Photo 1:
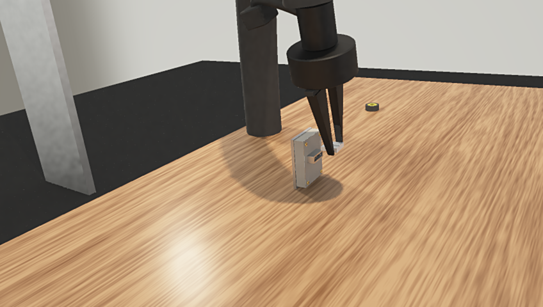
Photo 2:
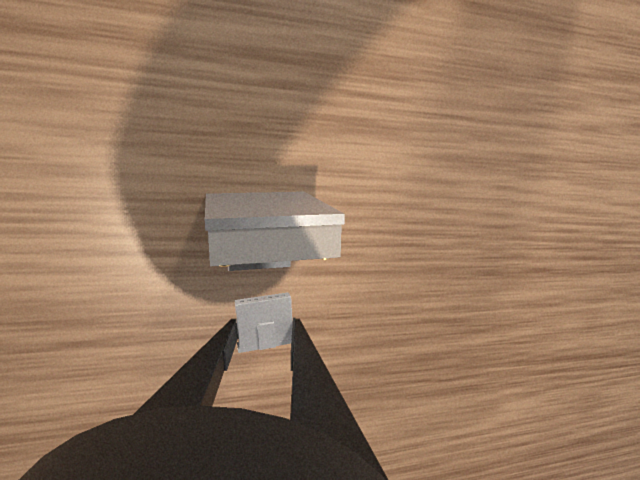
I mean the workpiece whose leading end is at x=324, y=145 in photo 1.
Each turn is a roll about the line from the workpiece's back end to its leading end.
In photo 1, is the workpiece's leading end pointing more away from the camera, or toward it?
Away

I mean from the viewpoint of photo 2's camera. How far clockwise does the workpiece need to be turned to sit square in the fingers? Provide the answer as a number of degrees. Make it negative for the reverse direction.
14
